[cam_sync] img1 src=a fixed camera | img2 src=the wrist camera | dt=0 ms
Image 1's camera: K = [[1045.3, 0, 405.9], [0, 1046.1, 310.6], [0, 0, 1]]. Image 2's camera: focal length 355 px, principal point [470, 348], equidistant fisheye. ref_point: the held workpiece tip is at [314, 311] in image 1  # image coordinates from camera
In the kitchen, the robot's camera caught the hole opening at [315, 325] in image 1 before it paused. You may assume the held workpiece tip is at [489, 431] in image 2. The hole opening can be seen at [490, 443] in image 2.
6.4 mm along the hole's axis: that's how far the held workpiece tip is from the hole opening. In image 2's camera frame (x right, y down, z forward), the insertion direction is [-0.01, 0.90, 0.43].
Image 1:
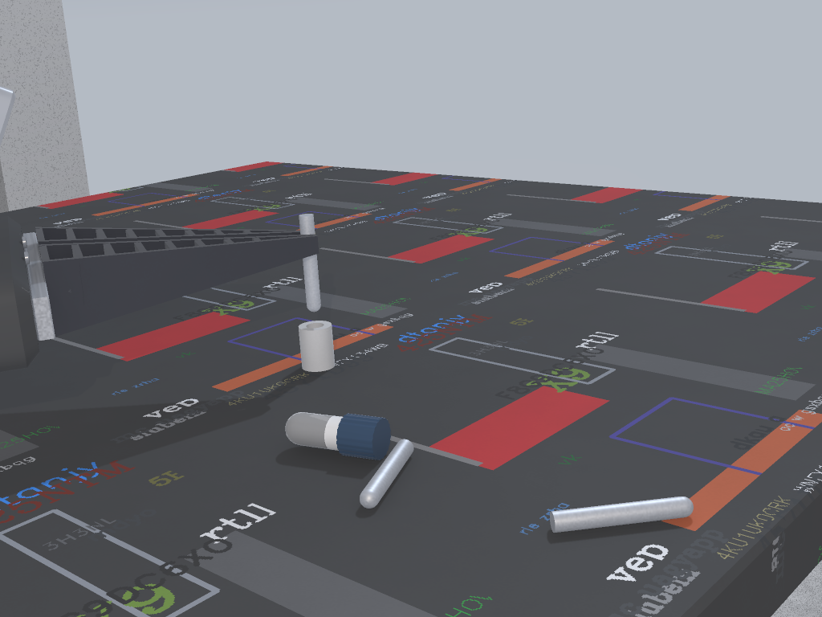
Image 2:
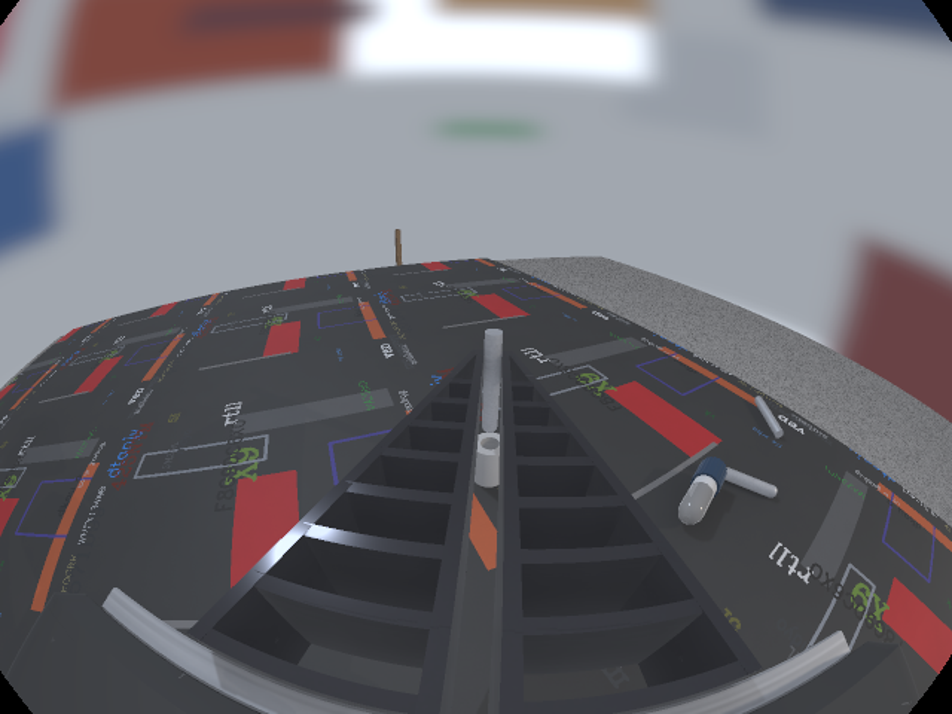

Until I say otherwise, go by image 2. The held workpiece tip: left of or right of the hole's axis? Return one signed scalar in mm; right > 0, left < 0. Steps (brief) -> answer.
Tip at [489, 431], hole at [490, 443]
Gap along the axis ≈ 6.4 mm
Pushed straight in, it lands at [488, 442]
Its miss has a component of 1.4 px left
Scale that way ≈ 2.35 px/mm
Offset = 1.4 / 2.35 = 0.6 mm
Answer: -0.6

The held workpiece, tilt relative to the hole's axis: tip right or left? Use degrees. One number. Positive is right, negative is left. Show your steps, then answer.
Tip at [489, 431]
30 mm back along its center line: [492, 367]
If it were straight, that would be at [492, 367]
The difference has a component of 0.0 px left
At about 2.69 px/mm, that's 0.0 / 2.69 = 0.0 mm
Its top leans asin(0.0 / 30) = 0° that way
Answer: 0

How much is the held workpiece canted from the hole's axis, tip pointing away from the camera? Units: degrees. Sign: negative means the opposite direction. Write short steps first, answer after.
If it were straight, the held workpiece would be seen about 51° from end-on
It's seen about 51° from end-on
Its top leans 51 - 51 = 0°
Answer: 0
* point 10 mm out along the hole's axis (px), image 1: [313, 304]
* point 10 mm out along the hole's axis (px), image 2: [491, 424]
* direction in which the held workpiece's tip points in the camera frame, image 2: [-0.01, 0.90, 0.43]
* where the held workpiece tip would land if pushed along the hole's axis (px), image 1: [315, 325]
